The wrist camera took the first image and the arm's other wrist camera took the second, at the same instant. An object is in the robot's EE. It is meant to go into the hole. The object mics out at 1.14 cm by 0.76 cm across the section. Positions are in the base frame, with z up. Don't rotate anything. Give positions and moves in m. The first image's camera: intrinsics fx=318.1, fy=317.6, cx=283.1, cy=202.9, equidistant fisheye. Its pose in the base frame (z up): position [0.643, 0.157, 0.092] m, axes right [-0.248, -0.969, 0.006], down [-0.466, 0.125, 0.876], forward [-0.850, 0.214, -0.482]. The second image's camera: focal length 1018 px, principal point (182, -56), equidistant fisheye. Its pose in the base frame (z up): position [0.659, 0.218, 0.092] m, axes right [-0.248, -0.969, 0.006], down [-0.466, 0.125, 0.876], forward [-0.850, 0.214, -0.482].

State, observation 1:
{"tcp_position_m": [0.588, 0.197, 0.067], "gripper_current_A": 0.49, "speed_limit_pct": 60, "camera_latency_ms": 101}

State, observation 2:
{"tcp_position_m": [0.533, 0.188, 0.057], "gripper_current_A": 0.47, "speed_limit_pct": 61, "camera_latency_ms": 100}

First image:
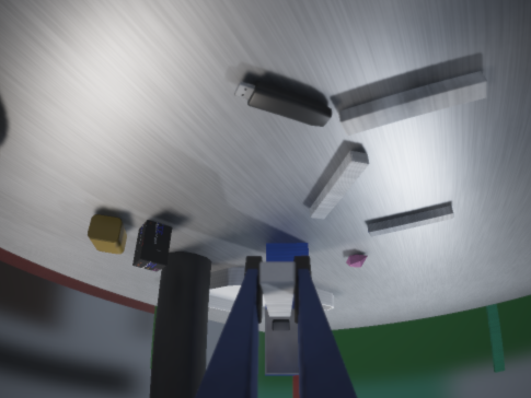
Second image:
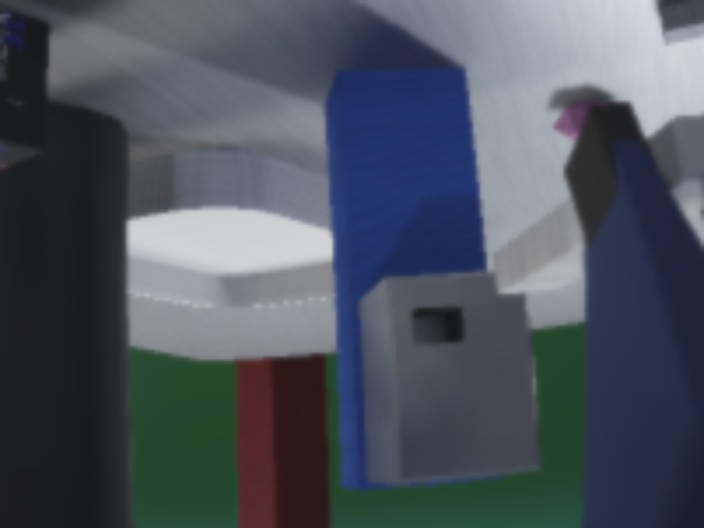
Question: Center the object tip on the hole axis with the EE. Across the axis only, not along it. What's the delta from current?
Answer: [0.000, 0.000, 0.001]

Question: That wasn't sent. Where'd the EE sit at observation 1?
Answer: [0.588, 0.197, 0.067]

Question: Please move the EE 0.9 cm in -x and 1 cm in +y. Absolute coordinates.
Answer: [0.524, 0.198, 0.057]
